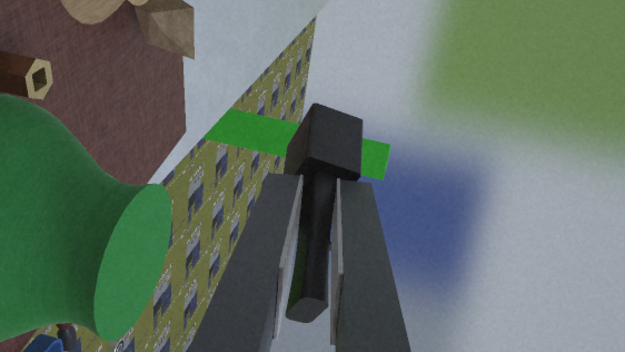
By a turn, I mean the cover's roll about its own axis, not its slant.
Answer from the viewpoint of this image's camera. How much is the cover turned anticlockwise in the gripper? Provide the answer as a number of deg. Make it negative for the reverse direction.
-20
